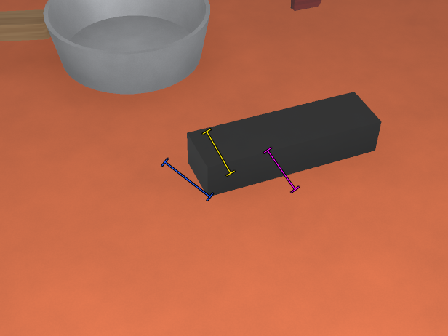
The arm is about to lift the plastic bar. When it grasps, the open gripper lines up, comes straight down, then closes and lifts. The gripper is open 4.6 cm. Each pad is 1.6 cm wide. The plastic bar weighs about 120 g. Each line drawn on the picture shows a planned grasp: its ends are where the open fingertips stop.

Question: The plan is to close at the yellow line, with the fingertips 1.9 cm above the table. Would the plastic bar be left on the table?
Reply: No
